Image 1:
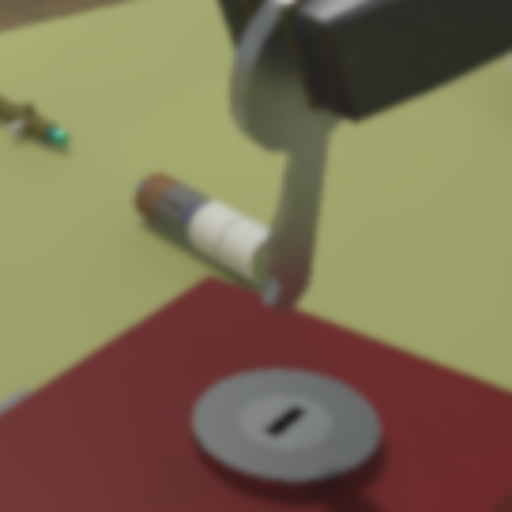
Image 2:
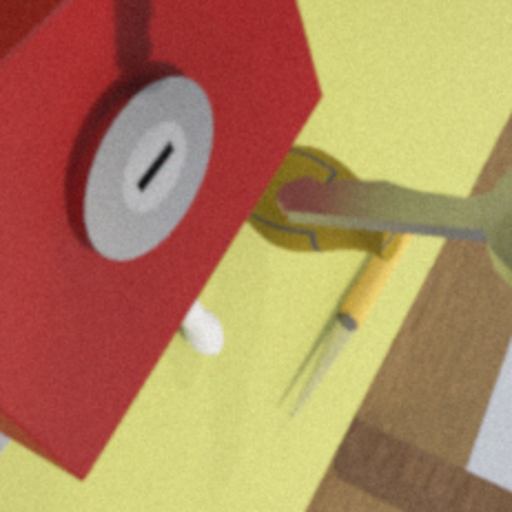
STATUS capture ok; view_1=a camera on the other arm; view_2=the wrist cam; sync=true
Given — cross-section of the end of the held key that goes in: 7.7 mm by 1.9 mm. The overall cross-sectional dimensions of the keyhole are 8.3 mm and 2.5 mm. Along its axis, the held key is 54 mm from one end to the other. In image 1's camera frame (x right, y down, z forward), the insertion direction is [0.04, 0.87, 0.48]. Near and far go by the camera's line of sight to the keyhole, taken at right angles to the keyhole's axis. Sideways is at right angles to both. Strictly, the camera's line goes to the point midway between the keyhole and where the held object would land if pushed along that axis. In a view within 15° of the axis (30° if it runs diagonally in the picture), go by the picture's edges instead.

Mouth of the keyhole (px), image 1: (285, 421)
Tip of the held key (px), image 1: (282, 308)
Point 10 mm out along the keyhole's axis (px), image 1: (288, 366)
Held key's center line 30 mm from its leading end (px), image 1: (302, 138)
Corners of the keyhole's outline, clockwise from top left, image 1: (262, 431), (293, 405), (307, 411), (277, 437)
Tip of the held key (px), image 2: (281, 195)
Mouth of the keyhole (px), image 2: (155, 166)
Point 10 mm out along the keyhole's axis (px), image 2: (209, 185)
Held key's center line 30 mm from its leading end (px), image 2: (488, 213)
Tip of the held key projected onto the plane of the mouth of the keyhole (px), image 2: (164, 154)
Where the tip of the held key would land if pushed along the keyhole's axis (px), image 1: (276, 428)
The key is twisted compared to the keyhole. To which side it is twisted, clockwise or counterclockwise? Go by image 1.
Clockwise
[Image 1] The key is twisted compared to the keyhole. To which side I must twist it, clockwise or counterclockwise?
Counterclockwise
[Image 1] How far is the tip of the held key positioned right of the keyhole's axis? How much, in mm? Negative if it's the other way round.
-1.2
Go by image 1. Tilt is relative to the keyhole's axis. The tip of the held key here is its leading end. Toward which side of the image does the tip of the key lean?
Left
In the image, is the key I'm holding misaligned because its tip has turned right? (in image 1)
No
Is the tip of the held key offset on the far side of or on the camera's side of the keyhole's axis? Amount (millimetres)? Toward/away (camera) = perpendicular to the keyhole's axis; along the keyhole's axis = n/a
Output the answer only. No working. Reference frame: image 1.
Camera's side, 1.9 mm
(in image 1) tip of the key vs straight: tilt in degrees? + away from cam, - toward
+12.0°
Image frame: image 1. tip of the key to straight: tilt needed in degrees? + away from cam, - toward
-12.0°
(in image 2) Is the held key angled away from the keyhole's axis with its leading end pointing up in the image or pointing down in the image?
Down
